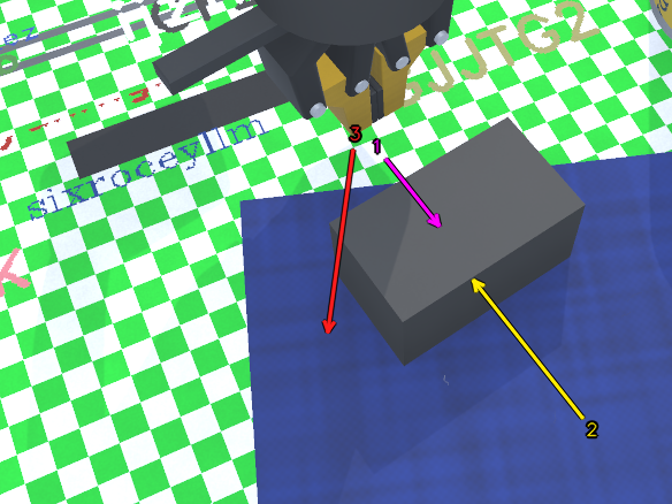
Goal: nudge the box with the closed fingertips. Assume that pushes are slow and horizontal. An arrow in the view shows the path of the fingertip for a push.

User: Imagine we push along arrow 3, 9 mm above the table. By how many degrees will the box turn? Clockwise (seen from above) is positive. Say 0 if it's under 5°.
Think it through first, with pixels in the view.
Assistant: The push goes from (353, 150) to (327, 331).
In the view, it goes mostly down.
The center of mass is at (456, 240). Projected to the push's height, it's at (455, 253).
The push's line passes left of the center of mass.
Pushing down, left of the center of mass, turns it counterclockwise.
Answer: -37
